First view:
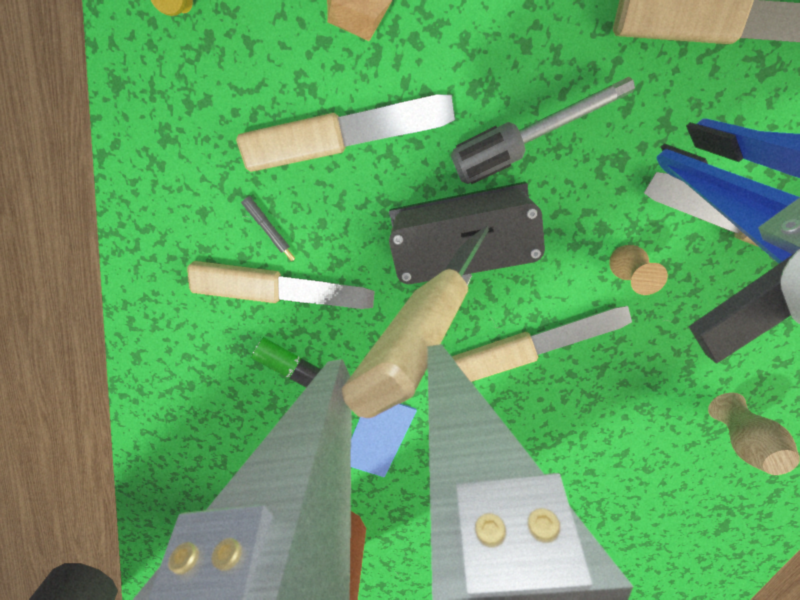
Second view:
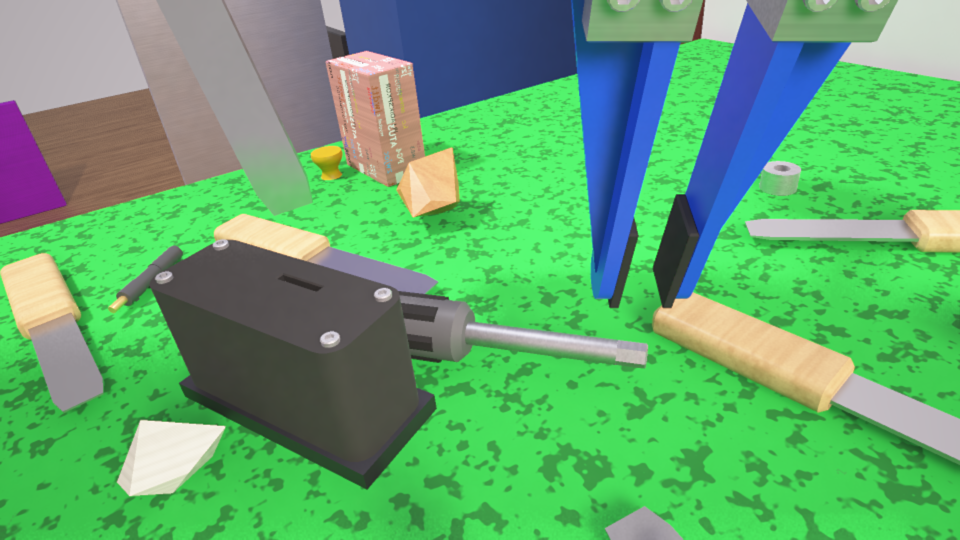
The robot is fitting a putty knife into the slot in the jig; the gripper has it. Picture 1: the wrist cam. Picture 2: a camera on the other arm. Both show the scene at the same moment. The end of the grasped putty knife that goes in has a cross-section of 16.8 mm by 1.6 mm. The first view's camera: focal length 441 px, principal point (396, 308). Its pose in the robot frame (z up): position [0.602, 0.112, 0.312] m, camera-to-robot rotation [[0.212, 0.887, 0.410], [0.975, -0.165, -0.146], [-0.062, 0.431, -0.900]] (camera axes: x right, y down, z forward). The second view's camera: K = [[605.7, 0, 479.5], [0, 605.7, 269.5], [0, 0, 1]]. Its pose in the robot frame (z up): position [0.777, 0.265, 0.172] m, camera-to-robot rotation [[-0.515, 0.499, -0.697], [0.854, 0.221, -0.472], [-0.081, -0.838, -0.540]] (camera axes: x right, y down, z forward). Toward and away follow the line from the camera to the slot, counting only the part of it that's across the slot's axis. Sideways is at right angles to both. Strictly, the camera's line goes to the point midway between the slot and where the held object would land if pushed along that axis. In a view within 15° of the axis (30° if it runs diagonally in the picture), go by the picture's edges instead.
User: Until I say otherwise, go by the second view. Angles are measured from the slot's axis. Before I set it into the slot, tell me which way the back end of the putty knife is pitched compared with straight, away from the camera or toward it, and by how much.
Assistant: Away from the camera by 14°
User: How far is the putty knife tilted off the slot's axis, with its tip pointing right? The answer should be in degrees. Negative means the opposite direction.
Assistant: 10
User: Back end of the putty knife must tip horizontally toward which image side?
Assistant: Right
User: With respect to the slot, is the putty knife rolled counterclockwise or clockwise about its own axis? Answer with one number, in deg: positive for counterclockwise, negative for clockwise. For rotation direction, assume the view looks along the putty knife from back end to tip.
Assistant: 30
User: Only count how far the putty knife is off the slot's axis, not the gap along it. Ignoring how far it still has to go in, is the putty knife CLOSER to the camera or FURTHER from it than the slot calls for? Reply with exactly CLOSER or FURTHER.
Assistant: FURTHER
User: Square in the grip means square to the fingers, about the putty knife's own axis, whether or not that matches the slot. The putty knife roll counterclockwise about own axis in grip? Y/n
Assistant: Yes
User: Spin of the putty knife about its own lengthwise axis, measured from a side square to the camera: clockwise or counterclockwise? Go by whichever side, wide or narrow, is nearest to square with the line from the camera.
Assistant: Clockwise
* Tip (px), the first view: (477, 233)
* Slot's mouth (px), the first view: (476, 232)
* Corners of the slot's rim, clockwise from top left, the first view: (460, 233), (492, 227), (493, 231), (461, 237)
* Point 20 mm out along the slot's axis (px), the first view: (480, 243)
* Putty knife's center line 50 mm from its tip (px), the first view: (452, 272)
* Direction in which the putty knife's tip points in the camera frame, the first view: [0.35, -0.46, 0.82]
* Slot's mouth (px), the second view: (299, 281)
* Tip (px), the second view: (293, 209)
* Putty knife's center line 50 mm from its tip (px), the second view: (212, 44)
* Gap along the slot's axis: 22.6 mm
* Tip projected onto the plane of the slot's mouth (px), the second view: (310, 271)
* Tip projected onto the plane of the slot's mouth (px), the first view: (473, 222)
